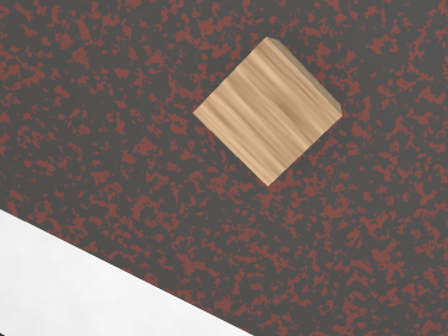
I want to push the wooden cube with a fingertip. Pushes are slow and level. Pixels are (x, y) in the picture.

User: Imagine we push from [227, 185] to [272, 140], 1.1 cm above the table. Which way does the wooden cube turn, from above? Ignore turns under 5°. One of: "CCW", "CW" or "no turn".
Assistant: CCW
